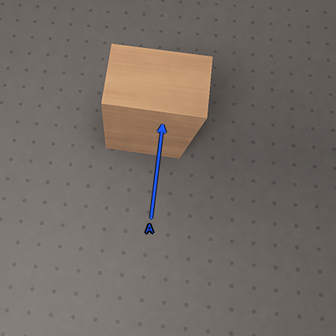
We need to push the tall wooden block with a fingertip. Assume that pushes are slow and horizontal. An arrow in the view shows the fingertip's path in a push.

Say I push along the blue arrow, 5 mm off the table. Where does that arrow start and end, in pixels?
From (151, 217) to (162, 125)

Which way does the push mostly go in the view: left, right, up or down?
up

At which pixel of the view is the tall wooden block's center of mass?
(150, 109)

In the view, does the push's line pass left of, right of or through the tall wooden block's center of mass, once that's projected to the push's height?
Right of it

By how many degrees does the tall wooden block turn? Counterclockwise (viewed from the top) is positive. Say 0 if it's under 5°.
36
